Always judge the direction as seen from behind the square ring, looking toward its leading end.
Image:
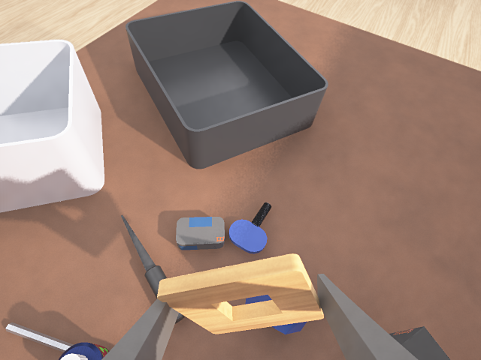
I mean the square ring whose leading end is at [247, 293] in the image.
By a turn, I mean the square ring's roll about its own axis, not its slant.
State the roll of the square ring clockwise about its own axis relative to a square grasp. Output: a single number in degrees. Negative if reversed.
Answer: -18

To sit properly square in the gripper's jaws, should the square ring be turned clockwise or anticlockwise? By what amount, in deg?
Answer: Clockwise, 18°
